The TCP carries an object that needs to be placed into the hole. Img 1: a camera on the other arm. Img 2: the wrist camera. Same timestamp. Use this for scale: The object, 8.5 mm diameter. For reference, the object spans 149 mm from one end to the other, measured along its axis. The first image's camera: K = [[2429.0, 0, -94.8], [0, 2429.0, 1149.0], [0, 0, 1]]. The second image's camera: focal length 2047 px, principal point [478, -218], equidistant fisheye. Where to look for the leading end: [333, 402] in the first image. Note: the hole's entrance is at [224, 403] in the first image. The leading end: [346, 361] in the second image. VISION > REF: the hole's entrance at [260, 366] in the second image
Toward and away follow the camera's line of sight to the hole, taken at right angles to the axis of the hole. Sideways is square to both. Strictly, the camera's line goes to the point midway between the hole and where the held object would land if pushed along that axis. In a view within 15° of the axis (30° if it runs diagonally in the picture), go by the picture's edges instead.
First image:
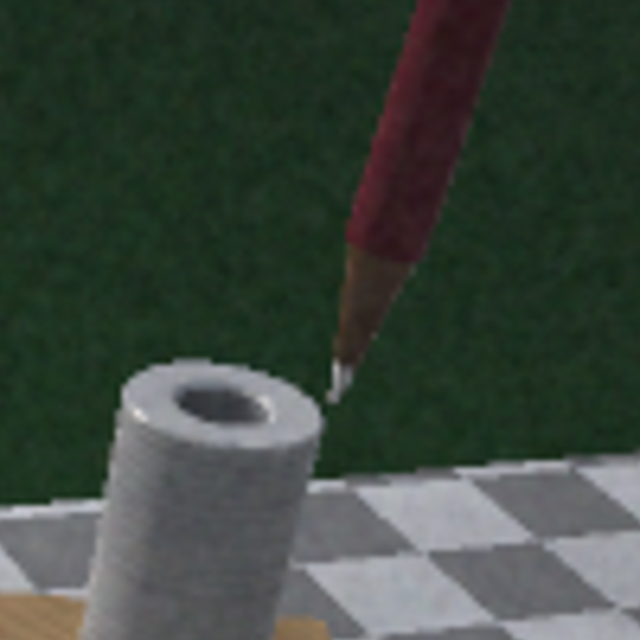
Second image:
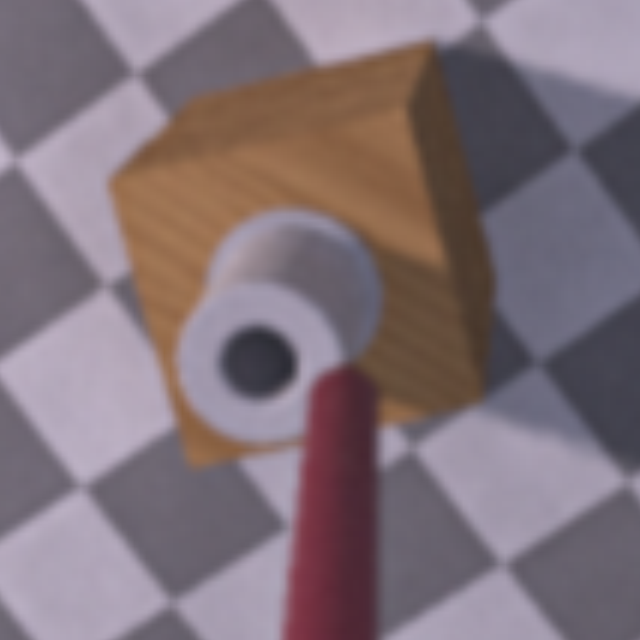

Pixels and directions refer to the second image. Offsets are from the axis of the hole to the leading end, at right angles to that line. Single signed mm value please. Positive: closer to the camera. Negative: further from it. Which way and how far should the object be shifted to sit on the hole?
-5.7

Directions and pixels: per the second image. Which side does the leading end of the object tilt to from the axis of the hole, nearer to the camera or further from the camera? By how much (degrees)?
further, 3°

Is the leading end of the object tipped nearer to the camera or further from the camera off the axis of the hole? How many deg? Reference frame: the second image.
further, 3°

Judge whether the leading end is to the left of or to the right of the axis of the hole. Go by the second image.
right

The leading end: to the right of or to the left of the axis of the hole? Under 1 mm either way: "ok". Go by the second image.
right

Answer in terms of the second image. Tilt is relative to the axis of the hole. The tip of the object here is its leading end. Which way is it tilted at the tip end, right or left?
left

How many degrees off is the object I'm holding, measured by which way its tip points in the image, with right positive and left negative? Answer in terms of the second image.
-4°

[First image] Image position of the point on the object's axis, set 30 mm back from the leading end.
[427, 116]

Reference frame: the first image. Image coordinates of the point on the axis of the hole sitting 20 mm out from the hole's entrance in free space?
[262, 216]

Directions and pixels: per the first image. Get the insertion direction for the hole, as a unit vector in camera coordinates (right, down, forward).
[-0.11, 0.75, 0.65]

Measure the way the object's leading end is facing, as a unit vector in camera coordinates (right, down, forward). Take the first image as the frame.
[-0.19, 0.74, 0.64]

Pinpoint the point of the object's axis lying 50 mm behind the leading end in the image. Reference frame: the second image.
[338, 491]

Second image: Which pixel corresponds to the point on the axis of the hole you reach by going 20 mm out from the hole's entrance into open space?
[236, 414]

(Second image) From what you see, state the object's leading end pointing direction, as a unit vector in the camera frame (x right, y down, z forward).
[-0.05, 0.01, 1.00]

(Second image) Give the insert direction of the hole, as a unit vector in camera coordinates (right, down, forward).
[0.03, -0.01, 1.00]

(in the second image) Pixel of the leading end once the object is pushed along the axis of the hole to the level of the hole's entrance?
[347, 357]

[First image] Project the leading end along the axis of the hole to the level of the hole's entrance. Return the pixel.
[329, 419]
